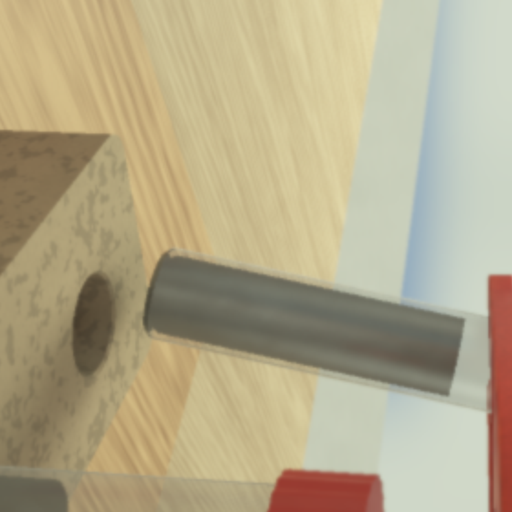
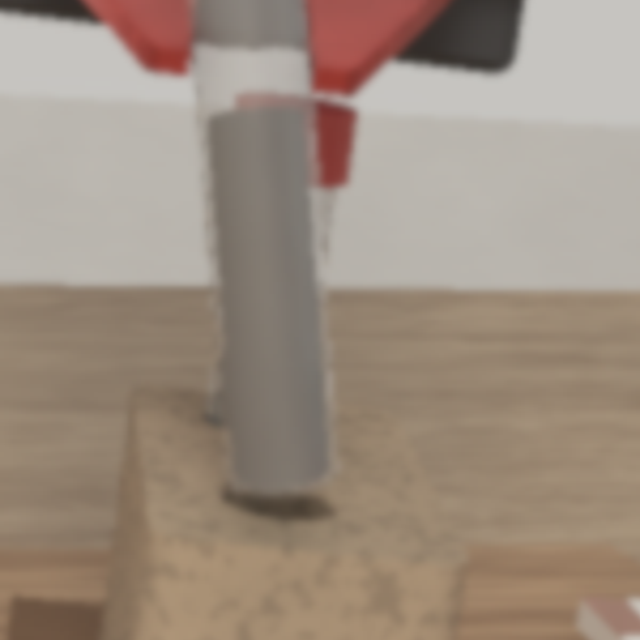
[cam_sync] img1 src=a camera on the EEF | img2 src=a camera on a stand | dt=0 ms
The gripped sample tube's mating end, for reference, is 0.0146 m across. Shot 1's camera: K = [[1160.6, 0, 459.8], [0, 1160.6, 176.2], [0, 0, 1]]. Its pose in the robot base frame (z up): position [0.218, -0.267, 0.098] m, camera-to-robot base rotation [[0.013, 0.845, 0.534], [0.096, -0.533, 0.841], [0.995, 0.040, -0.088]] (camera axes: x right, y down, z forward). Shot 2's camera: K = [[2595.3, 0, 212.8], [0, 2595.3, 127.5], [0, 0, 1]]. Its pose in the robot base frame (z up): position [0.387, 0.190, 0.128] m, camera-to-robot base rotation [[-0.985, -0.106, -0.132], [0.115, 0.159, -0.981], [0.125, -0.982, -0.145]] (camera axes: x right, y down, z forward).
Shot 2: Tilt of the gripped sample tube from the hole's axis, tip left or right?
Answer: right
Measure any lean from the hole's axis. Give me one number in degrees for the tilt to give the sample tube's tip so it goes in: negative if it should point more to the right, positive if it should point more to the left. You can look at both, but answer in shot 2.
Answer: +12°
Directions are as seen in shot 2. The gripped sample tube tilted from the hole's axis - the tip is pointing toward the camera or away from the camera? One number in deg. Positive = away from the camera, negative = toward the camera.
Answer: 1
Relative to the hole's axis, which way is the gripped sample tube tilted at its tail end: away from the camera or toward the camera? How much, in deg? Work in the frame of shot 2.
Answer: toward, 1°
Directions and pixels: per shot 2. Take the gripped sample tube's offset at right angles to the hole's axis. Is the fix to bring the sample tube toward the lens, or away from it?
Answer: Away from the lens, 10.8 mm.
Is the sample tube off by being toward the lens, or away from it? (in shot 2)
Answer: Toward the lens, 10.8 mm.
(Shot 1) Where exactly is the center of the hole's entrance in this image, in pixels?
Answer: (94, 324)
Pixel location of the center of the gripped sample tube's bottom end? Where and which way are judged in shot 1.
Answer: (157, 291)
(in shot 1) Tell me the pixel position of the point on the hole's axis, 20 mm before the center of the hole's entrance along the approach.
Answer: (227, 331)
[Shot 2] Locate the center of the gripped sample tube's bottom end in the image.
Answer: (282, 482)
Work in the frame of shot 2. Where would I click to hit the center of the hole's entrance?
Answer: (278, 501)
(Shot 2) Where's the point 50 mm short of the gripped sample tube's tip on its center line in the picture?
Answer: (254, 97)
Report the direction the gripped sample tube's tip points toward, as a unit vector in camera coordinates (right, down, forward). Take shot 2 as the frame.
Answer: [0.08, 0.99, 0.15]
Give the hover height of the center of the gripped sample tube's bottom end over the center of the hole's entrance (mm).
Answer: 5.8 mm
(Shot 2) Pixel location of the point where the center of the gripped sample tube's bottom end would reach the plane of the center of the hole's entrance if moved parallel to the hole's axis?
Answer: (276, 525)
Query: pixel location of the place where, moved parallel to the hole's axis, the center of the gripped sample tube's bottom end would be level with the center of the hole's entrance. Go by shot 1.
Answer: (121, 289)
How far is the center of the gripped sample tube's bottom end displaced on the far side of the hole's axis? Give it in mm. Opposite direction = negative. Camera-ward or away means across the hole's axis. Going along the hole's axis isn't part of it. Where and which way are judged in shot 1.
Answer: 9.3
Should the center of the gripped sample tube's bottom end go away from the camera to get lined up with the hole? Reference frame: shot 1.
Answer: no
